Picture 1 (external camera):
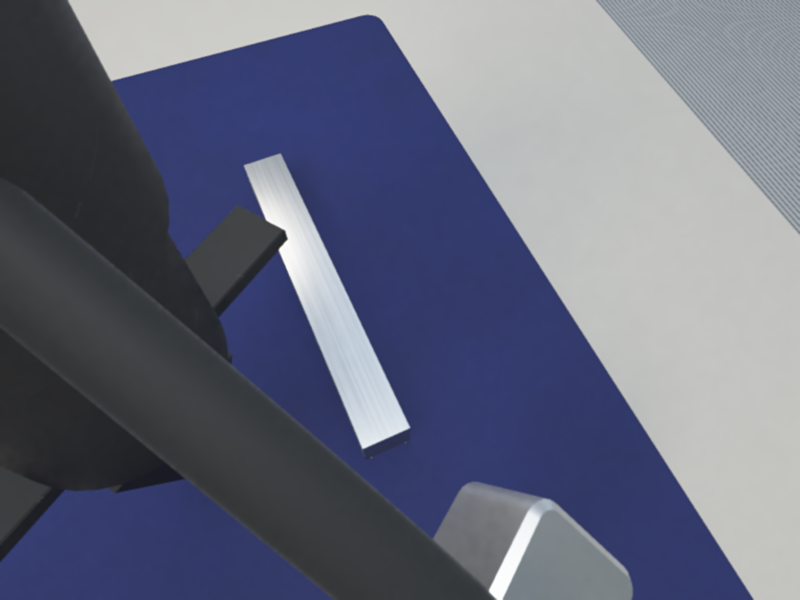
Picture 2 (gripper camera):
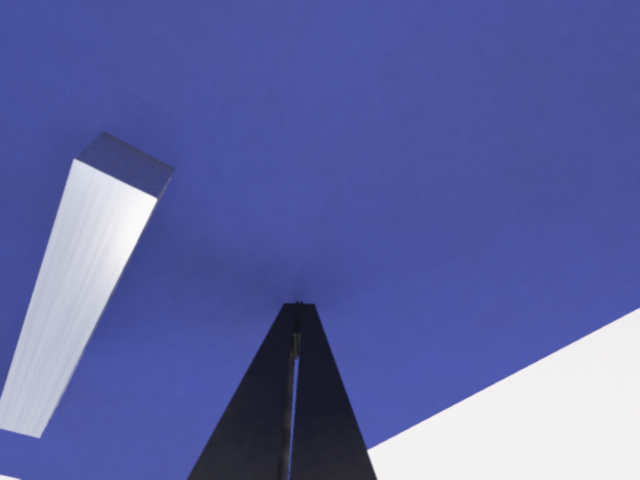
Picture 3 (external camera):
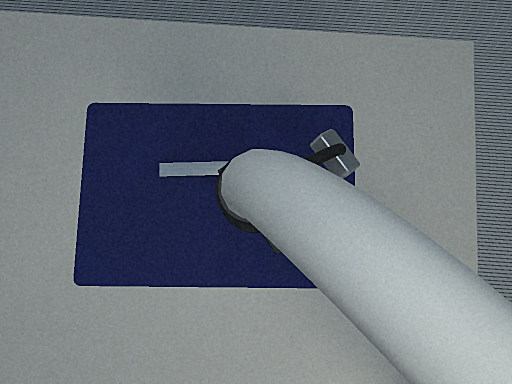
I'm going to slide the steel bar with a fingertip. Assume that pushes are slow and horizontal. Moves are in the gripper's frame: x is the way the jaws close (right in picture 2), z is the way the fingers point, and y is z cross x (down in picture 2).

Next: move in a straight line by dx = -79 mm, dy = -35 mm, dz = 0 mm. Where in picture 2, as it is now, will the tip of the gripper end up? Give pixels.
(31, 232)

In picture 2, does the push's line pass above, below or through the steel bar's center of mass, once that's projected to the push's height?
Above it

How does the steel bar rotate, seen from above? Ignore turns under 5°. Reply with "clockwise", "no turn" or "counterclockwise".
counterclockwise

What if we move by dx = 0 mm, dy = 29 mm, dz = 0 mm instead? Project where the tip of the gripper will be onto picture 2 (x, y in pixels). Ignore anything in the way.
(301, 361)

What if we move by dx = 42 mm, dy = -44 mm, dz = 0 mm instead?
(446, 212)

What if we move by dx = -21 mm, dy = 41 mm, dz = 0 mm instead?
(251, 376)
